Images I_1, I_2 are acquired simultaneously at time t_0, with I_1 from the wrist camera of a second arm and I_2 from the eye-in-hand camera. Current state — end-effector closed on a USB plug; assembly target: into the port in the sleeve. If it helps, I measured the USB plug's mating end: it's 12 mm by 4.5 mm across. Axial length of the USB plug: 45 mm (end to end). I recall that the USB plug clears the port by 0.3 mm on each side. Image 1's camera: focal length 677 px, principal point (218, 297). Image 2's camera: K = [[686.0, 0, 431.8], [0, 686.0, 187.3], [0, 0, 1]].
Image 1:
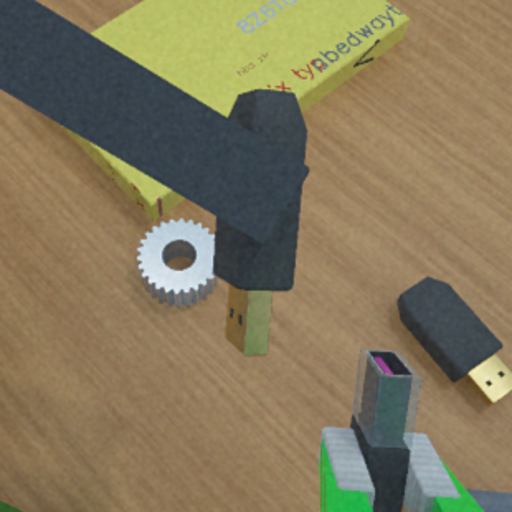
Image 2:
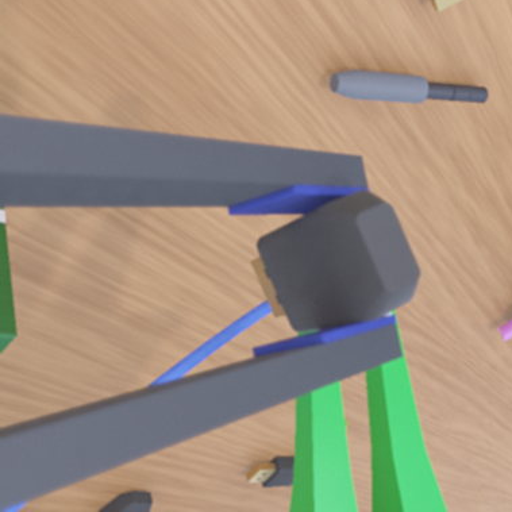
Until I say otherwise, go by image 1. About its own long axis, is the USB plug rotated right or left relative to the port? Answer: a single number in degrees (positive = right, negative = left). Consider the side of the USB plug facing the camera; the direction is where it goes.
14
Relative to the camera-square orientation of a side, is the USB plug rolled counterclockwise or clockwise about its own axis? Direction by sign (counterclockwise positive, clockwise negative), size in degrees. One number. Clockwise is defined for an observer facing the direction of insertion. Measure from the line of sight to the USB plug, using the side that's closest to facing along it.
19
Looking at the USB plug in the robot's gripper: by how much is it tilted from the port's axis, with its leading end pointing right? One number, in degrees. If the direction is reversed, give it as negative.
1
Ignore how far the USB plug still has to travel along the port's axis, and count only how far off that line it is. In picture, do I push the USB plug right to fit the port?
Yes
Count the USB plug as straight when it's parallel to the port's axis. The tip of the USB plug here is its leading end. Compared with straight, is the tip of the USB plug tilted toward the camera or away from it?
The tip is tilted 4° toward the camera.
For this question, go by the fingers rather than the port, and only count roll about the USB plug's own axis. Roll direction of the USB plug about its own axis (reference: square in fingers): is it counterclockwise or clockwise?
Counterclockwise
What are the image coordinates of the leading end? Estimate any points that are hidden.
(245, 346)
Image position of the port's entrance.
(389, 362)
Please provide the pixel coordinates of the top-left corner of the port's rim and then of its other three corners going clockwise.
(367, 350), (393, 352), (413, 376), (384, 374)
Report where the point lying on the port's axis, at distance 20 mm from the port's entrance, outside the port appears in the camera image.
(404, 254)
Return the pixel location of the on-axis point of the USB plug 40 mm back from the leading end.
(263, 121)
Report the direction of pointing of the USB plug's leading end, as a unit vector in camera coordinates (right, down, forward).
[-0.07, 0.98, 0.18]
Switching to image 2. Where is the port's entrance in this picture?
(385, 273)
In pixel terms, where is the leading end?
(272, 285)
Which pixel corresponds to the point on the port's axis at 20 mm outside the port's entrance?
(438, 266)
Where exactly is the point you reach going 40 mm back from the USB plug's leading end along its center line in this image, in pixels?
(373, 252)
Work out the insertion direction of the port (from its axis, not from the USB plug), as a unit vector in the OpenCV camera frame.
[-0.57, 0.17, 0.80]
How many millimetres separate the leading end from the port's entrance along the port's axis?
0.8 mm
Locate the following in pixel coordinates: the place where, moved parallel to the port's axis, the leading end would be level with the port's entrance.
(270, 285)
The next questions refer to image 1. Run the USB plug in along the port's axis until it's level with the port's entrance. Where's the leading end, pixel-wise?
(245, 350)
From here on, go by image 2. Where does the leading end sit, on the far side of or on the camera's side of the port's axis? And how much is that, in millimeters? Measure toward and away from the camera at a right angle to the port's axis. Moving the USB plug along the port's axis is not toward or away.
Camera's side, 26.2 mm
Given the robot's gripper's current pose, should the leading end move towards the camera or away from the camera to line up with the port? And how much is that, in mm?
Away, 26.2 mm
